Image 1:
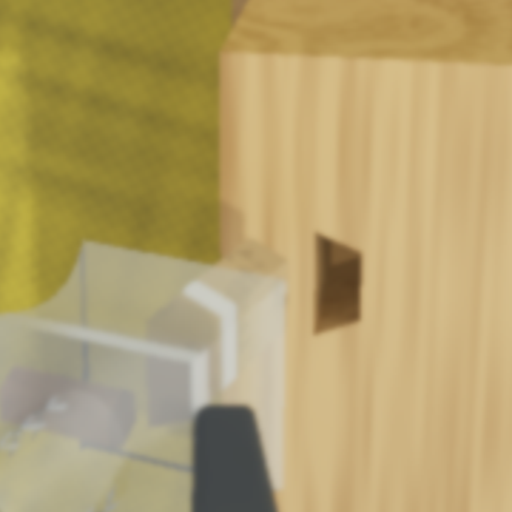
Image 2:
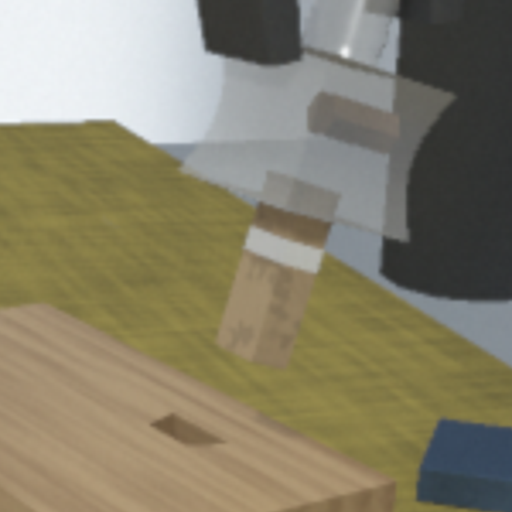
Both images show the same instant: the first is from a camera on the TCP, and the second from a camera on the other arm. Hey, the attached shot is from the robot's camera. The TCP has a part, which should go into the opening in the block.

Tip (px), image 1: [270, 289]
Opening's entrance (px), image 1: [337, 285]
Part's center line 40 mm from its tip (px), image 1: [50, 482]
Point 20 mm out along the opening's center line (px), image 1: [316, 376]
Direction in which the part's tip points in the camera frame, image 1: [0.41, -0.34, 0.85]
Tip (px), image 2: [245, 355]
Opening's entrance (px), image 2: [184, 431]
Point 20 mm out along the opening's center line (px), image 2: [191, 267]
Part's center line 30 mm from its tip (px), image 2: [323, 102]
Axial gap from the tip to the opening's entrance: 9.7 mm
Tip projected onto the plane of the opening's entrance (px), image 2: [241, 433]
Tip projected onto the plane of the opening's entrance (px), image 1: [283, 249]
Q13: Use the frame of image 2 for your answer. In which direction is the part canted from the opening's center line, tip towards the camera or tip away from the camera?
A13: Towards
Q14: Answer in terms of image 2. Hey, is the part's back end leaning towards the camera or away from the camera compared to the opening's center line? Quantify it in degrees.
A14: Away, 9.9°
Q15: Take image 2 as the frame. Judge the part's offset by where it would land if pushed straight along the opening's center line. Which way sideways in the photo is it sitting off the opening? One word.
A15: right
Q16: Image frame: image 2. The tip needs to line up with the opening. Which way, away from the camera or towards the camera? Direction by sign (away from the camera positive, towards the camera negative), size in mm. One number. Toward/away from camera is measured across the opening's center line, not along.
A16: -0.4
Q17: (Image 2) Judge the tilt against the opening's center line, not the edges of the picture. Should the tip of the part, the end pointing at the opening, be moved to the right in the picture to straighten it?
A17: Yes
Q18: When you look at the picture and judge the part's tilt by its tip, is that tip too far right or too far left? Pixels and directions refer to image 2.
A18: The tip is too far left.
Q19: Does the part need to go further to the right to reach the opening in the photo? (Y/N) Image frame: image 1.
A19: Y
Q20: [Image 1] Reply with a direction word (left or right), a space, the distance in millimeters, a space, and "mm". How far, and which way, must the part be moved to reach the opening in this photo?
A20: right 6.4 mm
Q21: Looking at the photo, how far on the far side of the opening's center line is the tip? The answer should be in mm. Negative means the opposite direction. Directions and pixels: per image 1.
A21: -2.3
